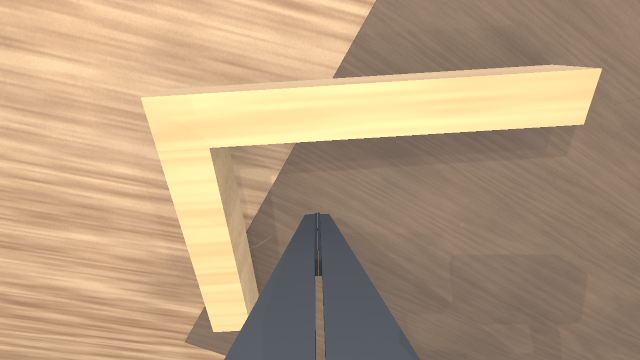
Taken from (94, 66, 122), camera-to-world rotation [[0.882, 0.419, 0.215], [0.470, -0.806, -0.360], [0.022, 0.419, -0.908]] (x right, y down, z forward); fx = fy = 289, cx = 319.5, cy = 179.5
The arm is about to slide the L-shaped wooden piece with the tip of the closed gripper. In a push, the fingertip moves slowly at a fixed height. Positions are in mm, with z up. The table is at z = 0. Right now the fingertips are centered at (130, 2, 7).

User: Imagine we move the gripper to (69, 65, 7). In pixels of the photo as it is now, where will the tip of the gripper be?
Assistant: (246, 13)

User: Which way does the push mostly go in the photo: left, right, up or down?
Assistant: up

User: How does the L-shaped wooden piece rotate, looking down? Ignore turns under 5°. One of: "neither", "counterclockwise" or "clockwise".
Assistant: neither

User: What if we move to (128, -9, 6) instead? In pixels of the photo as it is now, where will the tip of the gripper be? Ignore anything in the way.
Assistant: (302, 233)

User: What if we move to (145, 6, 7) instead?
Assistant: (350, 225)
